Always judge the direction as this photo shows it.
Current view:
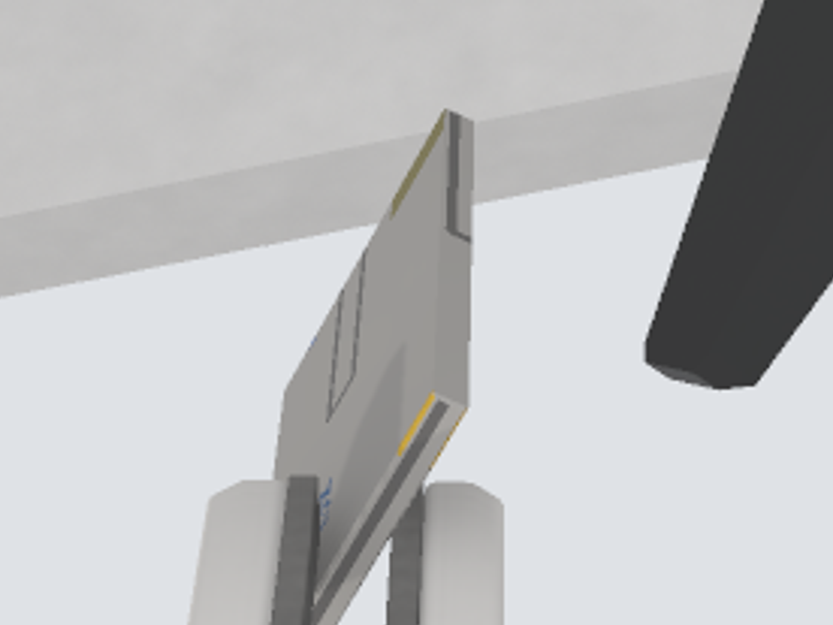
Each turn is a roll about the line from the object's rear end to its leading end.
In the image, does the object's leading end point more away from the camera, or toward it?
away

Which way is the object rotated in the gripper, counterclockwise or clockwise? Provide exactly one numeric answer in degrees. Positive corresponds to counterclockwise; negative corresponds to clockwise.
-27.2
